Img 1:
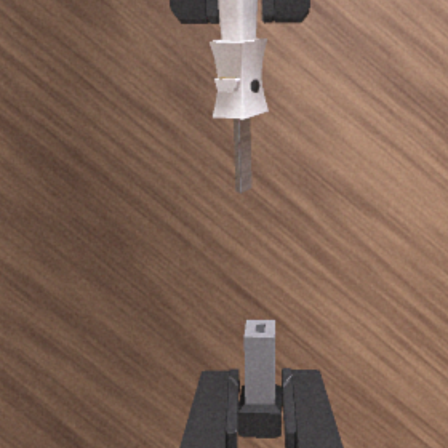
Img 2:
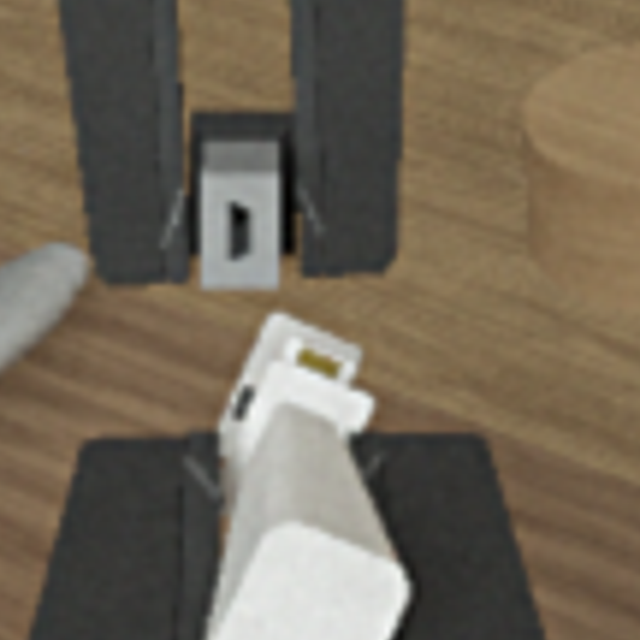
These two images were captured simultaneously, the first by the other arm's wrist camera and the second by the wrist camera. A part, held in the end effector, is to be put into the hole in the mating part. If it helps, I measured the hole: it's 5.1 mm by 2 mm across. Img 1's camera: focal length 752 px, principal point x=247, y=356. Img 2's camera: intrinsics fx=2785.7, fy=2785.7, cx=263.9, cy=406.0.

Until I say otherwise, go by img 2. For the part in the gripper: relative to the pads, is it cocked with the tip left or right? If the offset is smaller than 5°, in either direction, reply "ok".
ok
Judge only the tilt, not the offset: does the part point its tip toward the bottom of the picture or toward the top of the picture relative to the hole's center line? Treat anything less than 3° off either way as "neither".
neither
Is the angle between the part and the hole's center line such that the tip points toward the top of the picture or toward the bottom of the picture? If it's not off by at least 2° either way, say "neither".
neither
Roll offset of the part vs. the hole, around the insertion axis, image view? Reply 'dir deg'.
cw 24
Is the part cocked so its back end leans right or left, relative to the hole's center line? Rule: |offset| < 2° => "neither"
neither
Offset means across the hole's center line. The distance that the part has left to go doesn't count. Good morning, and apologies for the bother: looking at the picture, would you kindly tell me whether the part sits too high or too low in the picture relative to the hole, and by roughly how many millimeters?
Too low, by 2.5 mm
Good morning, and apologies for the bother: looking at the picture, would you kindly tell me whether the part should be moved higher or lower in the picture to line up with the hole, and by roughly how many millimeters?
Higher, by 2.5 mm
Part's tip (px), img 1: x=242, y=190
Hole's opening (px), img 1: x=260, y=328
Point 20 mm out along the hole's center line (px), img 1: x=259, y=235
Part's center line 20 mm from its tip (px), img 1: x=240, y=83
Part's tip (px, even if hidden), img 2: x=283, y=350
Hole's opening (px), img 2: x=240, y=231
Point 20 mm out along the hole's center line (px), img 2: x=238, y=289
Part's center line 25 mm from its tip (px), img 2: x=289, y=443
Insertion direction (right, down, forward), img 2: [0.00, -0.28, 0.96]
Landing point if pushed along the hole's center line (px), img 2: x=281, y=261
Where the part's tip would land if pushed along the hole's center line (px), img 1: x=245, y=323
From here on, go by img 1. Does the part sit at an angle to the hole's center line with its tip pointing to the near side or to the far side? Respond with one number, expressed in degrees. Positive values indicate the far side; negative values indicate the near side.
1
